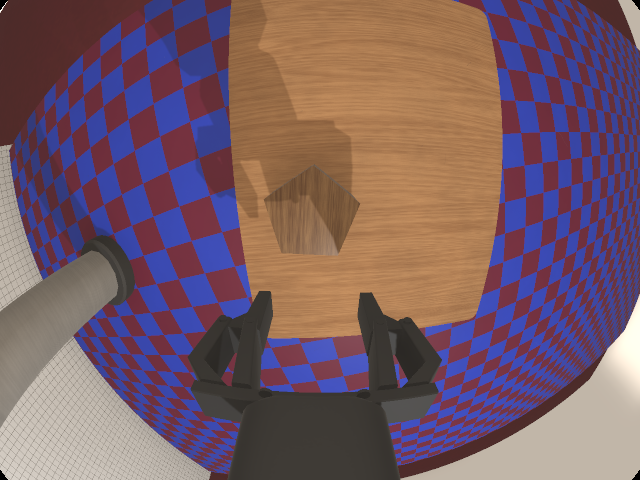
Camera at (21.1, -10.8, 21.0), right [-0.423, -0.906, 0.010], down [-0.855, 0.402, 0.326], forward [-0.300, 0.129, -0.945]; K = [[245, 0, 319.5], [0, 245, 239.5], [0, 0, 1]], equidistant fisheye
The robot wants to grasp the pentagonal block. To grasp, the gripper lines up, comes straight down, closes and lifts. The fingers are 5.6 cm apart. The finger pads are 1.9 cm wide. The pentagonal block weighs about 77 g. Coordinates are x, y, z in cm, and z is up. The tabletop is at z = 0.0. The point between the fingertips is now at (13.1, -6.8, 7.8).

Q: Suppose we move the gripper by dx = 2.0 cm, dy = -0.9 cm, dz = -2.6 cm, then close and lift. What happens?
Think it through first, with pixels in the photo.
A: Open fingertips: (275, 256) and (355, 258)
Their height above the table: 5.2 cm
Way in: clear.
Between the pads: nothing. They close 0.9 cm short of it.
Answer: The fingers miss it, and close on air.
